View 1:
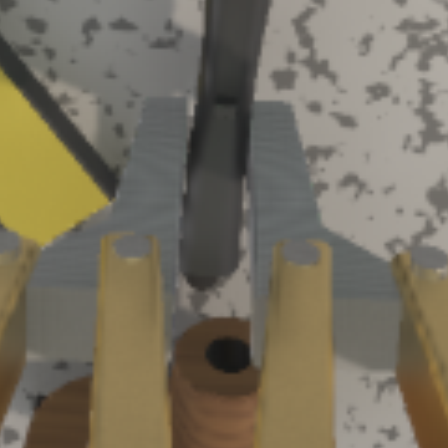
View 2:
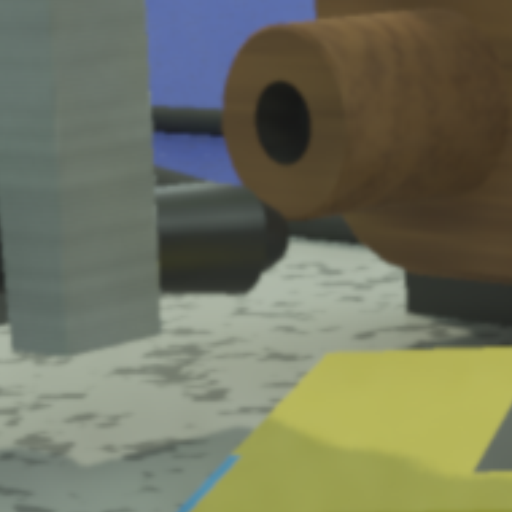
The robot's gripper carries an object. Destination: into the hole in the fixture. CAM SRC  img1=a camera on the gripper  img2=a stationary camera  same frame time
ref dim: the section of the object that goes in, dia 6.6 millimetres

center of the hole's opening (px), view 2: [282, 122]
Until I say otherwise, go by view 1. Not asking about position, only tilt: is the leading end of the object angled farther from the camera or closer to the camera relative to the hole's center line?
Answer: farther
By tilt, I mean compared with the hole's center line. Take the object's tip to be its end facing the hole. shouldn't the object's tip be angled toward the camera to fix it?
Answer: yes
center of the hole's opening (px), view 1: [229, 354]
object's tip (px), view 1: [200, 280]
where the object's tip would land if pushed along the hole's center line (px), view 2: [327, 227]
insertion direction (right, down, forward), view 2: [0.63, -0.08, 0.77]
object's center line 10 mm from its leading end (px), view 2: [172, 241]
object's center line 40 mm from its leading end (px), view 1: [229, 60]
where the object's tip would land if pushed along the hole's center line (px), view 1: [198, 312]
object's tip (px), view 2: [272, 236]
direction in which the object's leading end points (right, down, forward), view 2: [0.67, 0.00, 0.74]
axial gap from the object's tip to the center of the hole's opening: 5.9 mm
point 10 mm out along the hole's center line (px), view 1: [233, 297]
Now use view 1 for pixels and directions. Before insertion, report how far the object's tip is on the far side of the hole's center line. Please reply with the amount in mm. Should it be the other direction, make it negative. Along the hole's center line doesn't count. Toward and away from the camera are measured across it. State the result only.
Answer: +8.5
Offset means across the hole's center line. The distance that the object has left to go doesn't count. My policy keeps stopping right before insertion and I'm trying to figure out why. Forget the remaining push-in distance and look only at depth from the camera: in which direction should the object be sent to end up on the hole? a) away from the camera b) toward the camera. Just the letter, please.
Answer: b
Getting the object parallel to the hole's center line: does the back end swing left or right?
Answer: left
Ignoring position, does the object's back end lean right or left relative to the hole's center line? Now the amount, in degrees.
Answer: right, 3°
